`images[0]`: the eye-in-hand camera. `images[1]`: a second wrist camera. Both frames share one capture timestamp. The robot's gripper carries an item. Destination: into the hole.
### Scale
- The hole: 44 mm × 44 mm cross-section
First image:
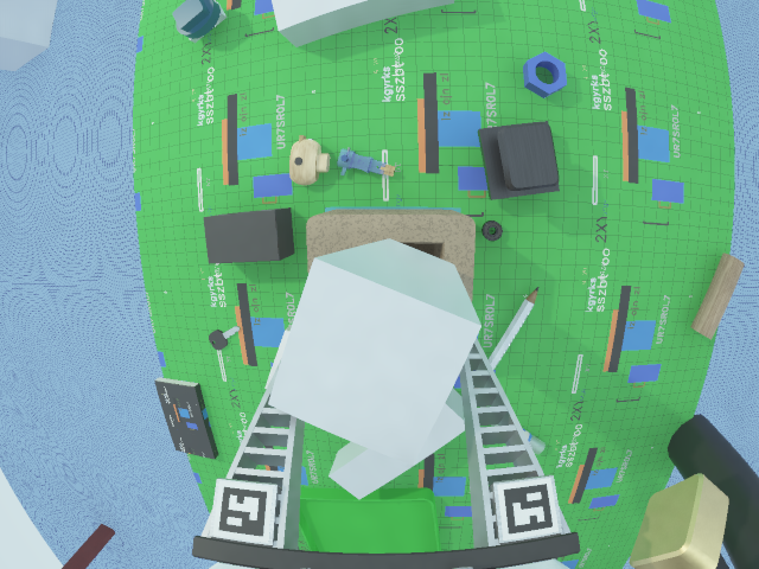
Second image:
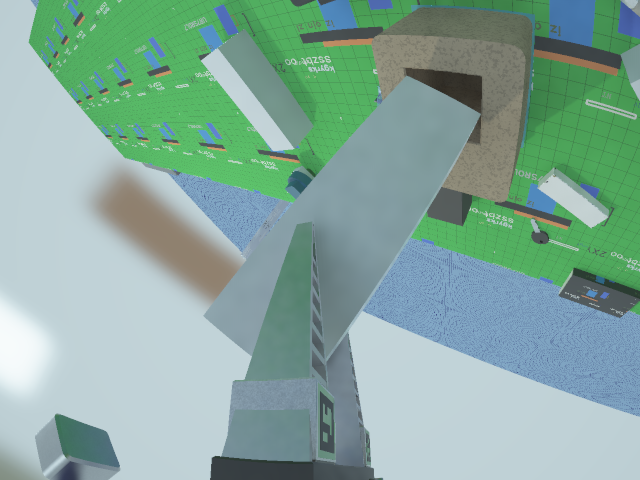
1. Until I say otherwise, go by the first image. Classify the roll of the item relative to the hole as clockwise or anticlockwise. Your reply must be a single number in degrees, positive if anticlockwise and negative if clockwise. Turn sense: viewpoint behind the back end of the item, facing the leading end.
-21

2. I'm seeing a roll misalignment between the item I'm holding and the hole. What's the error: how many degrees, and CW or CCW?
21° CW

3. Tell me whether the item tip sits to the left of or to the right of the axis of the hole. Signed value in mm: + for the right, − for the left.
0.0

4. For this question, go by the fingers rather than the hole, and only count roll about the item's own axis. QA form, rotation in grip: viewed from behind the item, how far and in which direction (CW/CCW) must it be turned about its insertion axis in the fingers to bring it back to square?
21° CCW

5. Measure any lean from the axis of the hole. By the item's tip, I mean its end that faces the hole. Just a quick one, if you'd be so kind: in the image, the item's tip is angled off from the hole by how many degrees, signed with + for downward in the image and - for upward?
+5°

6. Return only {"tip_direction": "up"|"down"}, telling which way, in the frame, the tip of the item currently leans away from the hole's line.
{"tip_direction": "down"}

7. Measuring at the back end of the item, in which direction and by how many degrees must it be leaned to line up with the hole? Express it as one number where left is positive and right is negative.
-6°

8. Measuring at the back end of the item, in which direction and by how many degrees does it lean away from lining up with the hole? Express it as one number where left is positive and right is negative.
+6°

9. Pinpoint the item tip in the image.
x=409, y=283

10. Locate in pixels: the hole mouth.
x=408, y=277

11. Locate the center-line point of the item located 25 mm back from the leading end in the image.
x=405, y=290

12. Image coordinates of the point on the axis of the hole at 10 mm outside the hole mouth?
x=408, y=280

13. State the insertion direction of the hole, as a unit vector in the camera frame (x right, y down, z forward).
[0.03, -0.25, 0.97]

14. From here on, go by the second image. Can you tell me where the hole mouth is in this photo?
x=444, y=106

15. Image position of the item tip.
x=433, y=121

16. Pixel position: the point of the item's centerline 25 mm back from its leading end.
x=413, y=149

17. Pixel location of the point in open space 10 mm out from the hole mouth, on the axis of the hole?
x=438, y=114

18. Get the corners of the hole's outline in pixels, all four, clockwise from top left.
x=404, y=68, x=481, y=77, x=479, y=144, x=412, y=130

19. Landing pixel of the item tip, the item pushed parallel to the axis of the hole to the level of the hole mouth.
x=443, y=105

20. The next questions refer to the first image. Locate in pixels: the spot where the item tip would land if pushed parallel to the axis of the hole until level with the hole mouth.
x=408, y=276
